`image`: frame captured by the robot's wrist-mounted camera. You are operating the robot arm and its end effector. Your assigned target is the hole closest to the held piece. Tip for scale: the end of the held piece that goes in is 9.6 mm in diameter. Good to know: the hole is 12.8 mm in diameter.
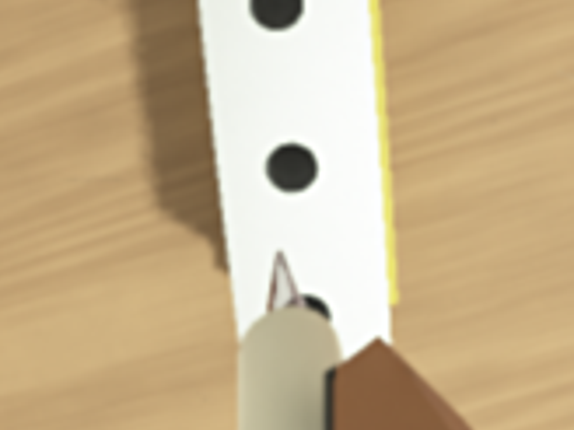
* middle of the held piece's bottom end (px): (279, 254)
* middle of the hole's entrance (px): (291, 168)
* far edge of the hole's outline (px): (289, 194)
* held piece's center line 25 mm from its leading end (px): (284, 300)
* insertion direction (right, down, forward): [0.00, -0.34, 0.94]
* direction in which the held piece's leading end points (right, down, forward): [-0.07, -0.27, 0.96]
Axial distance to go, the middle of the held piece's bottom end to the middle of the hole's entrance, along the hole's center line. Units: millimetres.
Hard to tell from this far: probably 26 to 50 mm. A closer look would settle it.
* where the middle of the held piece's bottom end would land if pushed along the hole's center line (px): (284, 188)
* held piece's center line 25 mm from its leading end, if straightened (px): (274, 309)
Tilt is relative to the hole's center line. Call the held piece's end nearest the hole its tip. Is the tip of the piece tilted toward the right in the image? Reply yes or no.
no
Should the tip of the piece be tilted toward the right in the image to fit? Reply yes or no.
yes
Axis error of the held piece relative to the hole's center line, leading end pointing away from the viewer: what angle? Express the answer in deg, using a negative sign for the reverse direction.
4
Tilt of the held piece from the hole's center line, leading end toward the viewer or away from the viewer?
away
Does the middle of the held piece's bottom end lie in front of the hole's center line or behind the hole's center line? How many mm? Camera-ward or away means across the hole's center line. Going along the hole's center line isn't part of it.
5 mm behind
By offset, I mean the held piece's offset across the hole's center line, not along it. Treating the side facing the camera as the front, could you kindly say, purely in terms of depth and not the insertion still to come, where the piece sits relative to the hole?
Behind it
